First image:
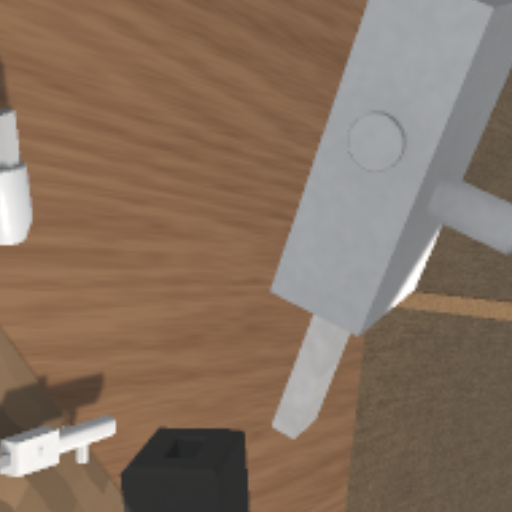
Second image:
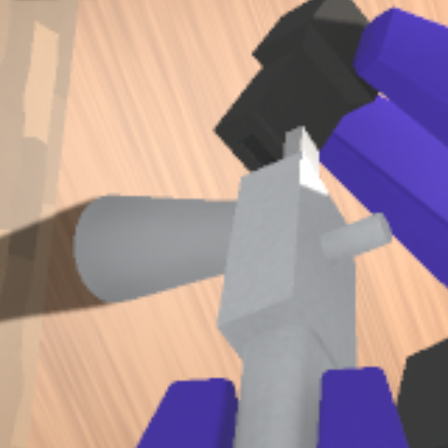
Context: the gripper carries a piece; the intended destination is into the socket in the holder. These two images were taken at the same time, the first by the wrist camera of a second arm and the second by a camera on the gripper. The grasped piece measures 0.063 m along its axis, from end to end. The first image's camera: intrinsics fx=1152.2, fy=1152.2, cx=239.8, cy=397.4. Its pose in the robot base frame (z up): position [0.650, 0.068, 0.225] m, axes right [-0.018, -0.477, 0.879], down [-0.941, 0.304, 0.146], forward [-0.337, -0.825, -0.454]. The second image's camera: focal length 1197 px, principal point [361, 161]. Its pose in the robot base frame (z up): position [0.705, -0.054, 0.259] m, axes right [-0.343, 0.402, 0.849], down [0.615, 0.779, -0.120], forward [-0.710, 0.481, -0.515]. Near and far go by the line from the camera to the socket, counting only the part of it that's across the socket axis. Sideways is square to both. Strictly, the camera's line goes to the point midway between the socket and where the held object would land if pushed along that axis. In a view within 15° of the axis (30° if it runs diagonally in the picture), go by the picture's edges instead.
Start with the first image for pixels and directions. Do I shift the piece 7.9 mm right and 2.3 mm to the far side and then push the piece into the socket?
No. That move goes the wrong way. Swing the piece's back end 20° left and 14° to the far side, pivoting on its tip. Turn it 14° counterclockwise, as seen from its back end. Shift the piece 7.9 mm left and 2.3 mm to the far side. Then slide it straight in.
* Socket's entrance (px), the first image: [184, 447]
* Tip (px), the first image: [293, 423]
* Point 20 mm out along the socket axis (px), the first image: [162, 170]
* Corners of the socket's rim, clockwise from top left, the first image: [177, 437], [205, 438], [191, 457], [162, 456]
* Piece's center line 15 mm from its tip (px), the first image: [366, 235]
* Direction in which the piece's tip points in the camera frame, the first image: [-0.29, 0.81, 0.51]
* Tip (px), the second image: [302, 142]
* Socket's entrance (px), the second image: [258, 152]
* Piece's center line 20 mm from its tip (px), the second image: [294, 267]
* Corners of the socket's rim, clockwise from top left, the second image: [239, 141], [252, 135], [276, 162], [263, 168]
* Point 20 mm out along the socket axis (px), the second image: [164, 282]
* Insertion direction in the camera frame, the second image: [0.38, -0.62, 0.68]
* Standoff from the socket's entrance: 2.1 mm
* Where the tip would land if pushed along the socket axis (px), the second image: [311, 129]
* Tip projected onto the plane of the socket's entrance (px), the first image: [294, 451]
